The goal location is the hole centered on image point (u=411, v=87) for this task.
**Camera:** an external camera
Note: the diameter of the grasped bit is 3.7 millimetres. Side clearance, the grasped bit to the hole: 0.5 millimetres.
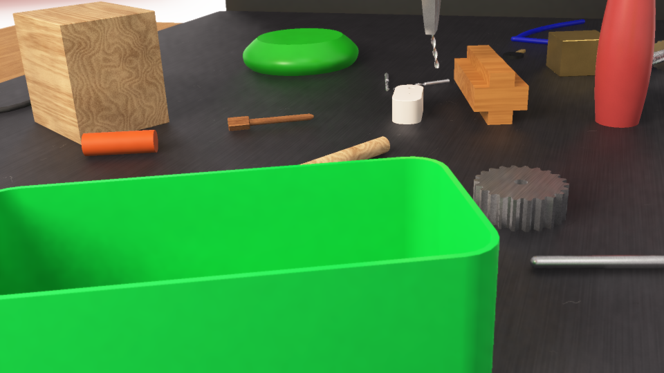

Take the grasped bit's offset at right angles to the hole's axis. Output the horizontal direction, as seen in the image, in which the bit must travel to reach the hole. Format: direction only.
left
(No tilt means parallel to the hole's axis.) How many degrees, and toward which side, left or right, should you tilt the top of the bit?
9 degrees, right
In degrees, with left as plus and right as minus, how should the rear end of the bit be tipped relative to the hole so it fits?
-9°
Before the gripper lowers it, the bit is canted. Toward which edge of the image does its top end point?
Left
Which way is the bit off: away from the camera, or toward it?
toward
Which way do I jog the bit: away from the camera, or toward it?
away
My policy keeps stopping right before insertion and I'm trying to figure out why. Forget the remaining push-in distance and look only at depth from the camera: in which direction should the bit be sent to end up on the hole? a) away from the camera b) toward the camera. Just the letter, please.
a
